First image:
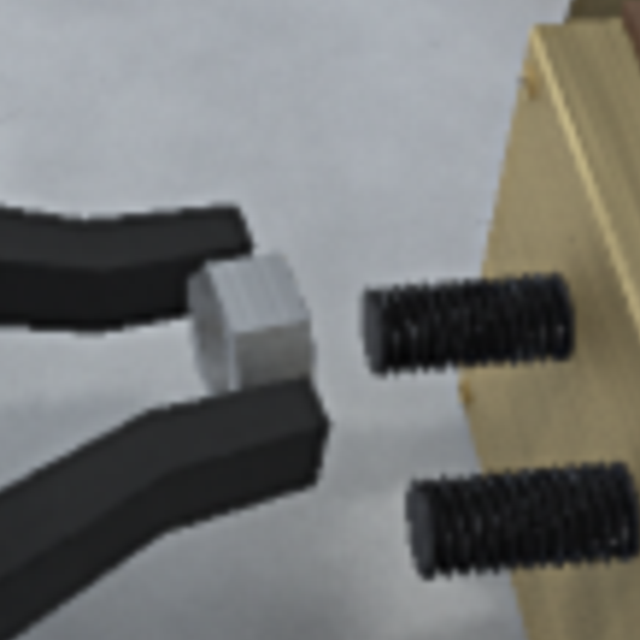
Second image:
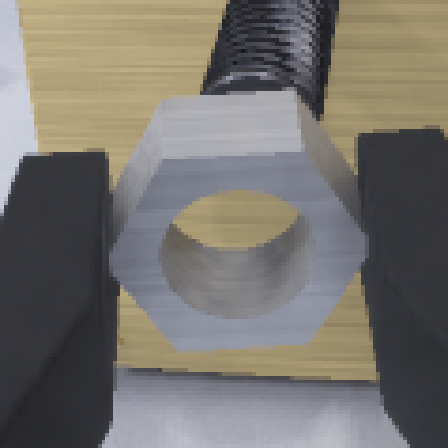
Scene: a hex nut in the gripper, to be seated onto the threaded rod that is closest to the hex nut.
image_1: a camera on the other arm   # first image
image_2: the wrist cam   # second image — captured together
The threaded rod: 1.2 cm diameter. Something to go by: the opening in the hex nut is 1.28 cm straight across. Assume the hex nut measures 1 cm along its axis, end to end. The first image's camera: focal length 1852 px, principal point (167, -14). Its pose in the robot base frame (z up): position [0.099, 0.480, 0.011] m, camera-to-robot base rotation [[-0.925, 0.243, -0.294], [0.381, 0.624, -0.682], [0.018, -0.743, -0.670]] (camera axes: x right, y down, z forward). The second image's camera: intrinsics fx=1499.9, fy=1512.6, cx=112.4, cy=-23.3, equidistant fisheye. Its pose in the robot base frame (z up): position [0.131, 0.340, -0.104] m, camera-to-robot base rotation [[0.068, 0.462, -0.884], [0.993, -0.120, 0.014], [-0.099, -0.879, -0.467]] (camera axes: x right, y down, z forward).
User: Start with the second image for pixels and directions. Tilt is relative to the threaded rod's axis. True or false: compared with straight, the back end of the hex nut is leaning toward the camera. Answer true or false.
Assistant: true
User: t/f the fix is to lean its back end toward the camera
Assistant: false
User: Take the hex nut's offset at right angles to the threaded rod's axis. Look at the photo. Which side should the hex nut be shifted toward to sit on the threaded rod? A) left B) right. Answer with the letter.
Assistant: B
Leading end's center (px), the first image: (287, 332)
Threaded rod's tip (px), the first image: (369, 332)
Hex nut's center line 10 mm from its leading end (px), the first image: (214, 347)
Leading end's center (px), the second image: (234, 188)
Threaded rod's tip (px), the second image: (256, 125)
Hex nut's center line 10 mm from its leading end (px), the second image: (238, 254)
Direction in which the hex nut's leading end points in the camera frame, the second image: [0.04, -0.42, 0.91]
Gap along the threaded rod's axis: 10.7 mm
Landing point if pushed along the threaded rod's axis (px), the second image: (250, 120)
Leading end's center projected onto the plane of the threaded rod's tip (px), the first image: (369, 326)
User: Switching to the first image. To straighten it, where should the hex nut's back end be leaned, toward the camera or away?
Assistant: It should be leaned away from the camera.
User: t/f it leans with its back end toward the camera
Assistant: true
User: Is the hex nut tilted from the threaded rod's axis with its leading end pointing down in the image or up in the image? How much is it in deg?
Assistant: Up, 6°
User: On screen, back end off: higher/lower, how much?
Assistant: Lower, 6°
